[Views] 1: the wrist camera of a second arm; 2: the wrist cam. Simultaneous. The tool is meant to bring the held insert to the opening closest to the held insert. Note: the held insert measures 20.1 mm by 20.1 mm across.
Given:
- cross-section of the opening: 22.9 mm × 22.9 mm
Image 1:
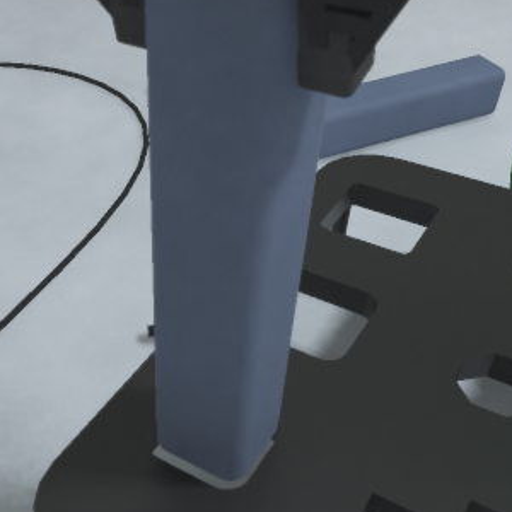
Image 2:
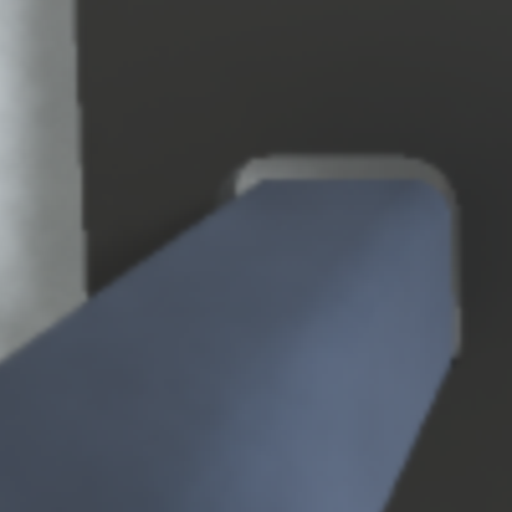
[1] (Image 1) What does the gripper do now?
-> It's lined up and straight, so slide it straight in.
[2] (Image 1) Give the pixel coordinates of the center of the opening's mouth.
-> (214, 433)
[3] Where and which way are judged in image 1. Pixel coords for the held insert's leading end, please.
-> (217, 431)
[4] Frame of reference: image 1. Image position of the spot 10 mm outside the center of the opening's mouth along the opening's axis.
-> (216, 402)
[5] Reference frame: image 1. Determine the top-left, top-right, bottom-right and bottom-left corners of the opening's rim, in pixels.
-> (195, 378), (289, 420), (235, 497), (138, 447)
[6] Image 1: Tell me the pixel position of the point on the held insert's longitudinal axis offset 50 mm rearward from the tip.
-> (230, 233)
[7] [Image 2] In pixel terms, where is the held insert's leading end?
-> (344, 284)
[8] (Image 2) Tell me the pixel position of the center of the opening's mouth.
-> (338, 276)
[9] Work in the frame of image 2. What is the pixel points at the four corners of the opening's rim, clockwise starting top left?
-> (214, 157), (457, 157), (460, 394), (221, 394)
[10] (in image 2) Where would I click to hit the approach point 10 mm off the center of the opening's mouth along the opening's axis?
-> (319, 298)
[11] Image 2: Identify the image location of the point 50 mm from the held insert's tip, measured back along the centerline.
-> (220, 434)
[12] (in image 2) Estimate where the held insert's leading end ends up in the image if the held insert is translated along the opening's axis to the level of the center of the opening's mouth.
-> (348, 280)
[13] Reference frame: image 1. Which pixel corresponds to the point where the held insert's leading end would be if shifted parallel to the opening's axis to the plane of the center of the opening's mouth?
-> (217, 436)
